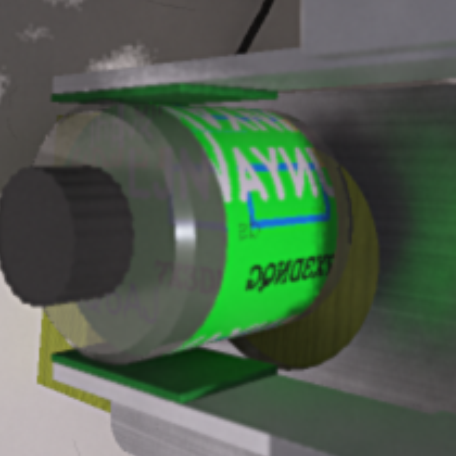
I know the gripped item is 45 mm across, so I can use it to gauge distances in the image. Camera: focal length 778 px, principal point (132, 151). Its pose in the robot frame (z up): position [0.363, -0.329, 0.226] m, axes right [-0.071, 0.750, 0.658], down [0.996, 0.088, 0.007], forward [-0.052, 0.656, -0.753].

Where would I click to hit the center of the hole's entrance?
(277, 254)
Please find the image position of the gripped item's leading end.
(263, 216)
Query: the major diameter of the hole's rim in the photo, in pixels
228
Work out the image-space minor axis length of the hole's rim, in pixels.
182
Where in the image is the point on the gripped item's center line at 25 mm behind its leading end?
(181, 223)
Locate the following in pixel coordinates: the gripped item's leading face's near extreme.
(349, 216)
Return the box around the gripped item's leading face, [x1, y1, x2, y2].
[193, 119, 348, 314]
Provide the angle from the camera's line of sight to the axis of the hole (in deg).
38
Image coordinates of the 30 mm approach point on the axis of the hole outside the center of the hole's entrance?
(181, 254)
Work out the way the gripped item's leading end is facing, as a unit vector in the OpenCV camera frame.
[0.74, 0.00, 0.67]
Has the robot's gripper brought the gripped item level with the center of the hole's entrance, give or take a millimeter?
no
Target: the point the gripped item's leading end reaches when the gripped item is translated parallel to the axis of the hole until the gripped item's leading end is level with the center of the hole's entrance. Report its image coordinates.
(288, 217)
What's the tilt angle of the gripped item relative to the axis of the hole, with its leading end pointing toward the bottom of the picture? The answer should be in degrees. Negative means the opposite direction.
-5
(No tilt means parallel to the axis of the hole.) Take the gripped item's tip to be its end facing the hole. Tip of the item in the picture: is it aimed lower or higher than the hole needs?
higher
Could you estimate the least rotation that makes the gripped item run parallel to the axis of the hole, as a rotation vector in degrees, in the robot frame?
[1, 0, -5]
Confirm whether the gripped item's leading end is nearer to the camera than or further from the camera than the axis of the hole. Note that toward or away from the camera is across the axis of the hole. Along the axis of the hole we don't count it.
nearer
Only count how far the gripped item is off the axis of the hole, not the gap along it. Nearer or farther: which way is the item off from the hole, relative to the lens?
Nearer
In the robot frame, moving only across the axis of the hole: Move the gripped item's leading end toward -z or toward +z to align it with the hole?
-z
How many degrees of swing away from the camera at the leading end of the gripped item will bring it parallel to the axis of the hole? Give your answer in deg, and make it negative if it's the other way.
-1
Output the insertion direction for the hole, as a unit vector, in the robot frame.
[0.00, 1.00, 0.00]
